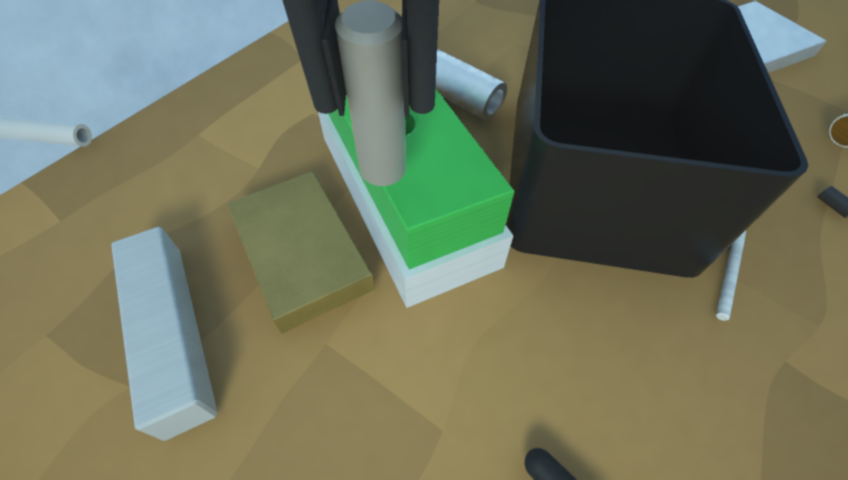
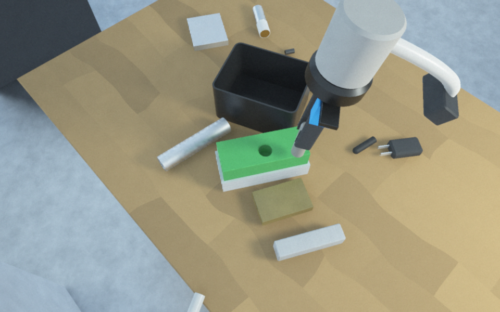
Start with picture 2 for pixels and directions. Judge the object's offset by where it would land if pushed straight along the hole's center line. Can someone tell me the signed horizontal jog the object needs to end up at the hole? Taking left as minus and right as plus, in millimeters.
-43.4 mm
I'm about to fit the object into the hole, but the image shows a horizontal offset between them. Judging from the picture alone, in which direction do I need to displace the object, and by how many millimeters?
Left, 43.4 mm.
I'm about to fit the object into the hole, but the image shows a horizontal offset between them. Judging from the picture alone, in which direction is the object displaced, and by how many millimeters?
Right, 43.4 mm.
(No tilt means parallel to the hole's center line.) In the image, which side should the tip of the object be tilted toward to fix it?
Right
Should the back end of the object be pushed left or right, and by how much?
Left, 5°
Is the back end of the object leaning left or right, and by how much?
Right, 5°
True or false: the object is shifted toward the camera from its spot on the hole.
True
